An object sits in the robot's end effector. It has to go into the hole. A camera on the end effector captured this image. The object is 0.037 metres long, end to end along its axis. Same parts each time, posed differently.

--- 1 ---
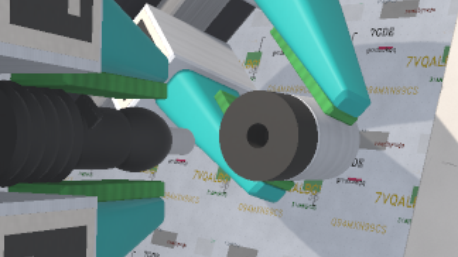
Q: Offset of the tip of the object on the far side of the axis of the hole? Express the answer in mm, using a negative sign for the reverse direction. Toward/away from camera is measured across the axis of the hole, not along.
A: +0.1
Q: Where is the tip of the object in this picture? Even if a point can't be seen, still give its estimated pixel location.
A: (184, 141)
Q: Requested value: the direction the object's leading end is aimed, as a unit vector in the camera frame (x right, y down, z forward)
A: [0.52, 0.00, 0.85]
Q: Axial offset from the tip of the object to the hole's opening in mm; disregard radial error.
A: 20.1 mm

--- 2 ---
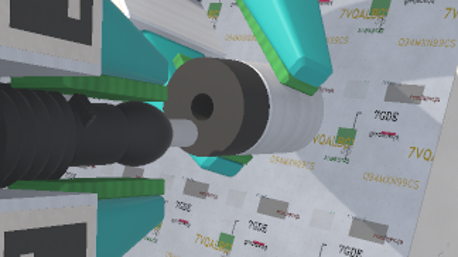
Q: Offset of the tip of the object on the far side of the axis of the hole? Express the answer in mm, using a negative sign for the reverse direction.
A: -1.6
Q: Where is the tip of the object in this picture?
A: (187, 133)
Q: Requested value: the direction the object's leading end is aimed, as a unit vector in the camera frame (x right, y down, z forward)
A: [0.56, -0.04, 0.83]
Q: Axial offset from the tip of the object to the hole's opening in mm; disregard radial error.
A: 5.6 mm

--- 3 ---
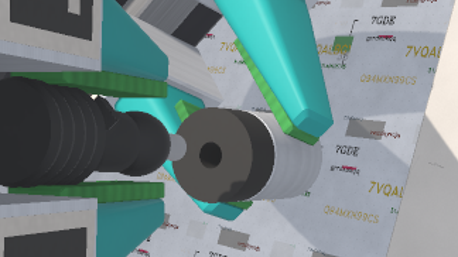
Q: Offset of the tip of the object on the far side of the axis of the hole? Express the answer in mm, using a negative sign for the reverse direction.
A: -0.9
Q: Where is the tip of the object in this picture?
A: (175, 147)
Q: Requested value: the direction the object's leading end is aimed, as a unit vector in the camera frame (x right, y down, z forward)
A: [0.40, 0.03, 0.92]
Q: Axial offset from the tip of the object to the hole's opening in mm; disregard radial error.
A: 10.6 mm

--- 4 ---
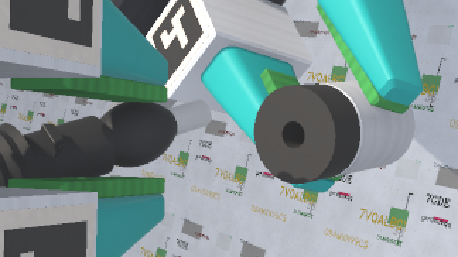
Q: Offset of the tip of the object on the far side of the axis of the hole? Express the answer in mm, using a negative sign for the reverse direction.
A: +3.9
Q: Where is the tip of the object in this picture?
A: (202, 112)
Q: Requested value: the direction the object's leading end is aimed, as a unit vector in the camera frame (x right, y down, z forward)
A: [0.77, -0.28, 0.58]
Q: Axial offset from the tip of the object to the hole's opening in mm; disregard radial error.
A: 14.7 mm

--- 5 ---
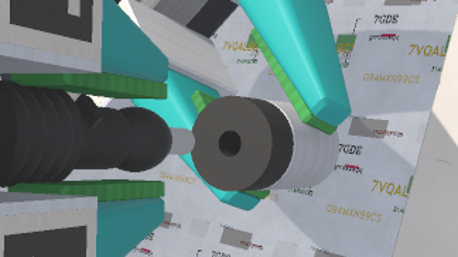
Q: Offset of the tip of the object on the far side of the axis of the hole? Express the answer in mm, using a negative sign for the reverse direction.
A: 0.0
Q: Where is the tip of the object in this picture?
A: (184, 141)
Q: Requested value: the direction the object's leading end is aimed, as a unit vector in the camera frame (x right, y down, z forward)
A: [0.52, 0.00, 0.85]
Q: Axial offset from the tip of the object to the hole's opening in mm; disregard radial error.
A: 12.0 mm

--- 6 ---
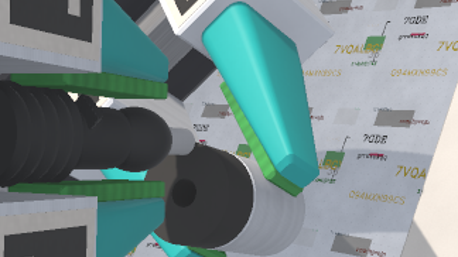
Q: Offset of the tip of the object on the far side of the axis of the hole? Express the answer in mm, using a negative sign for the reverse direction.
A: +1.9
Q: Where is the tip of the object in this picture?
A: (184, 141)
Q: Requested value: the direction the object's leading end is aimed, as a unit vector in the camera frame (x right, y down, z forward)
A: [0.52, 0.00, 0.85]
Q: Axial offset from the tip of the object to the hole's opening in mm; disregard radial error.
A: 0.4 mm

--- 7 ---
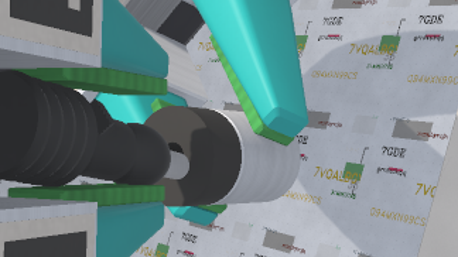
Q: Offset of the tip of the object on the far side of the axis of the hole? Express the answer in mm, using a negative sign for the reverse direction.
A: -2.2
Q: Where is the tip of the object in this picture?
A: (178, 166)
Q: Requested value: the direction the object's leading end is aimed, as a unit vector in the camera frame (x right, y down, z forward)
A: [0.45, 0.12, 0.89]
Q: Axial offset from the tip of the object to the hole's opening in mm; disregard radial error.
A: 1.5 mm

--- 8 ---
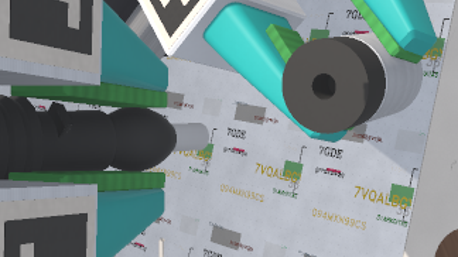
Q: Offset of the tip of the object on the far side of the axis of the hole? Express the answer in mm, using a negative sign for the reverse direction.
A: +9.1
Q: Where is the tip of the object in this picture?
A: (200, 136)
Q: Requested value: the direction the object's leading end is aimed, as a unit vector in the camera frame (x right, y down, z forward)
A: [0.74, -0.05, 0.67]
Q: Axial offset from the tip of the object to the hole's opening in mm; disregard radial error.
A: 21.6 mm
